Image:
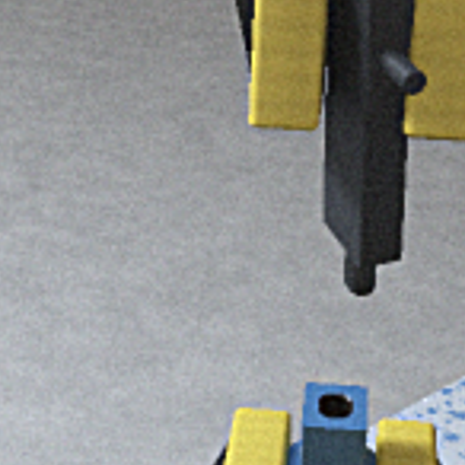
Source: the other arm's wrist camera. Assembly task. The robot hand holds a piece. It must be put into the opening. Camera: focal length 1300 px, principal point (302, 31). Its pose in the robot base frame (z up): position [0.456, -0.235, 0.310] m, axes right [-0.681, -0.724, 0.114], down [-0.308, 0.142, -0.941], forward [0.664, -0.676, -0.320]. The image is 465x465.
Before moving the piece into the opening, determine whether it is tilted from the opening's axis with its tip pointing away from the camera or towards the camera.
Away
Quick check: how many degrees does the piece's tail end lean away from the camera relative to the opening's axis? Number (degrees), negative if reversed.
-5.2
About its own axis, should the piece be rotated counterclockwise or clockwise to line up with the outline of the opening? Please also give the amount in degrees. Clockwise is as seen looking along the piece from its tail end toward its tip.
Can't tell exactly from this view: somewhere between 43.0° clockwise and 8.0° clockwise. I'd look again from closer, or from another side.
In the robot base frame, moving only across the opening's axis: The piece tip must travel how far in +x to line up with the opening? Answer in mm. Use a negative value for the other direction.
-0.2
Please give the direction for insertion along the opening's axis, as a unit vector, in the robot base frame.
[-0.05, -0.05, -1.00]
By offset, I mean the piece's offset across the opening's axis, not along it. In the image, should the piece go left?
Yes
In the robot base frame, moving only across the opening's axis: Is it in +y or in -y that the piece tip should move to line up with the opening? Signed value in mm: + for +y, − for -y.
2.8
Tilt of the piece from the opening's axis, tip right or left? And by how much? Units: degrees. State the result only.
Right, 1.5°
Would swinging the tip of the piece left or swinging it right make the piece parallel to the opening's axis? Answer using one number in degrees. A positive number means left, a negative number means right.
1.5
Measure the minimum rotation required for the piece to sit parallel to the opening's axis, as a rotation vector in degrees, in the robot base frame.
[5, 2, 0]
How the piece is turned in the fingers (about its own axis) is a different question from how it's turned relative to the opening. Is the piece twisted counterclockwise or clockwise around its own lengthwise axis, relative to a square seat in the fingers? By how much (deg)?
Unclear from this view: somewhere between 15.0° counterclockwise and 51.0° counterclockwise. I'd look again from closer, or from another side.
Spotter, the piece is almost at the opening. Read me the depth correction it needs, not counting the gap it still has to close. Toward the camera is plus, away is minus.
+2.2 mm
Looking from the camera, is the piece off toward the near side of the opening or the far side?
Far side
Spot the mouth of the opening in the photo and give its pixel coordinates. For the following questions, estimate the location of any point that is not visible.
(335, 405)
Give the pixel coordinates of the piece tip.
(359, 285)
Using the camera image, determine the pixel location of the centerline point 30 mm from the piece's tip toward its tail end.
(368, 36)
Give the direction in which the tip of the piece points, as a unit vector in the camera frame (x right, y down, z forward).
[-0.01, 0.91, 0.40]
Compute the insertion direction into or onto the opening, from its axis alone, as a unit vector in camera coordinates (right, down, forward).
[-0.05, 0.95, 0.32]
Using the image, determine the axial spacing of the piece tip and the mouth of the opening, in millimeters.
14.1 mm
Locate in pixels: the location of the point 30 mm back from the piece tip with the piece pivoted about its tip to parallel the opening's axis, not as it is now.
(377, 27)
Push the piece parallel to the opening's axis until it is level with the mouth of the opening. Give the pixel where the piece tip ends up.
(352, 395)
